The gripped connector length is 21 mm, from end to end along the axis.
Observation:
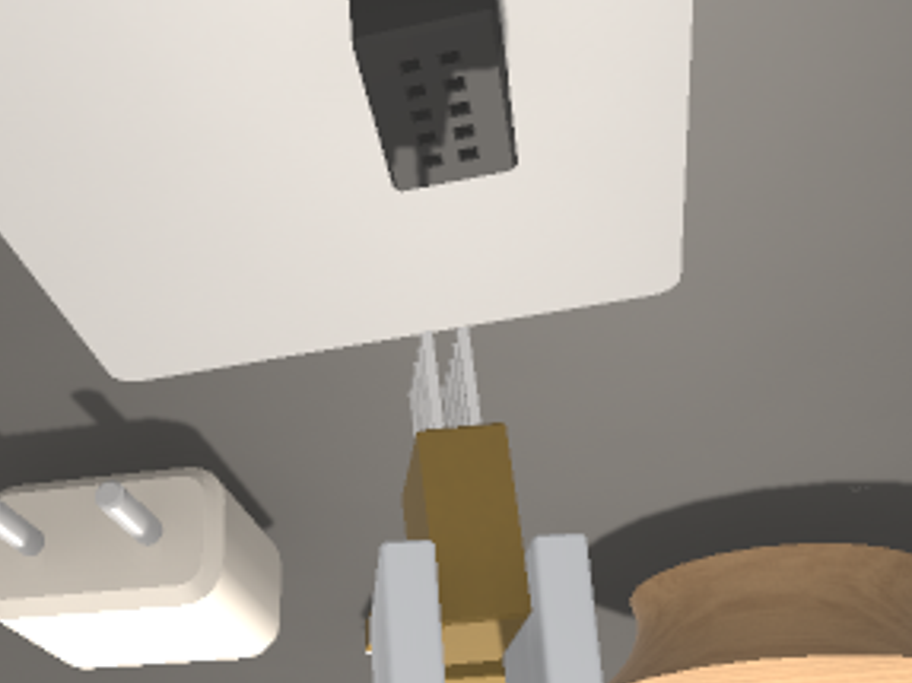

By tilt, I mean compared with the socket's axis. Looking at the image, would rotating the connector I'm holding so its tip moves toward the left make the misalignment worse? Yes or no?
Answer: Yes
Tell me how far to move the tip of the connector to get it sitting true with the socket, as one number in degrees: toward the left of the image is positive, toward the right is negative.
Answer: -2.0°
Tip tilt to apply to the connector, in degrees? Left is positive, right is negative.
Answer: -2.0°
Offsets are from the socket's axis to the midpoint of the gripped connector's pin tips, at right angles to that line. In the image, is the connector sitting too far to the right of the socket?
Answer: No
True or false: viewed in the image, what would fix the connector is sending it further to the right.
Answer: True
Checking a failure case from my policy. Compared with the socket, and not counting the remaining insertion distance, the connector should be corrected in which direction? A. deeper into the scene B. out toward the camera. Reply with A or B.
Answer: B
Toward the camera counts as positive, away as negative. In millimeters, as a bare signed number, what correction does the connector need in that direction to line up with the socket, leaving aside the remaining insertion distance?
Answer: 12.3
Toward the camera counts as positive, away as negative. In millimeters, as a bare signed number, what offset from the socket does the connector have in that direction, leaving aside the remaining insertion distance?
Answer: -12.3
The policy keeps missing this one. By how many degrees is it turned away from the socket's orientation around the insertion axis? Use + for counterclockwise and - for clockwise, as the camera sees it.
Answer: -13.0°
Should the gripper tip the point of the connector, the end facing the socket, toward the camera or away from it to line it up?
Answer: Away from it
